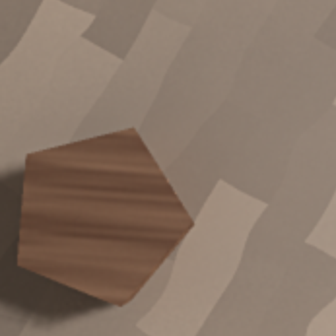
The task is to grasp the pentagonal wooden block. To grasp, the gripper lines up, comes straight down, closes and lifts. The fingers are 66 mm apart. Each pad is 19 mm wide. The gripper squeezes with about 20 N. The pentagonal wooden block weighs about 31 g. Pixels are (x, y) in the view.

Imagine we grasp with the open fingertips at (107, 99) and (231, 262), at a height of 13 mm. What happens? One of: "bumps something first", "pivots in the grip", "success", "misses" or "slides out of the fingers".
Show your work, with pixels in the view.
Way in: clear.
The fingers overlap it by 14 mm from their tips.
Width at the pads: 38 mm
Once gripped, the pads press on it about 20° from head-on.
Weight: about 31 g
Center of mass: (104, 216), 20 mm horizontally from the middle of where it's gripped
The pads can hold that.
Answer: success
